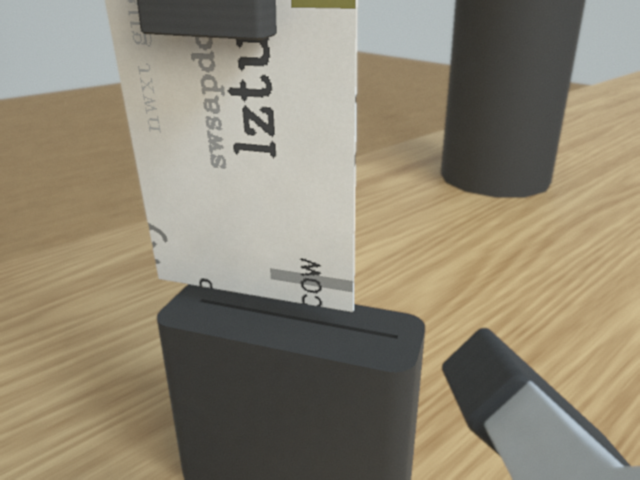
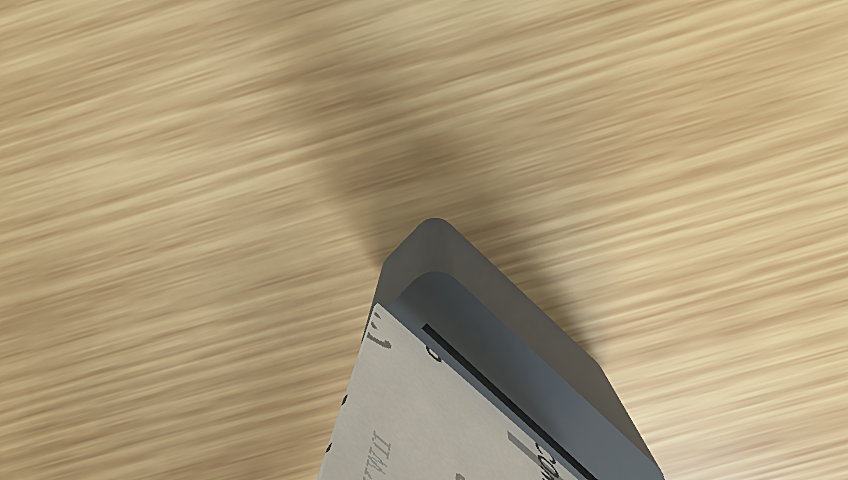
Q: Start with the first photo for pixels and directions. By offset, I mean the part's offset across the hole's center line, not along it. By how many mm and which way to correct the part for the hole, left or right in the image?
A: 10.4 mm right
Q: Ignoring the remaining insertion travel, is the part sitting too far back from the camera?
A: Yes.
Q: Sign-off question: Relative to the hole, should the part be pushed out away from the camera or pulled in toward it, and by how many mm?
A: In toward the camera, 3.4 mm
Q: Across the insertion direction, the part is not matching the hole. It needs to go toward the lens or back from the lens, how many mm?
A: Toward the lens, 3.4 mm.
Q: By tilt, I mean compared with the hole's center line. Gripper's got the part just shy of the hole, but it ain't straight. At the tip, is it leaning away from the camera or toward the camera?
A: Away
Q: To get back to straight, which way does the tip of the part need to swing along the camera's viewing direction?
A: Toward the camera
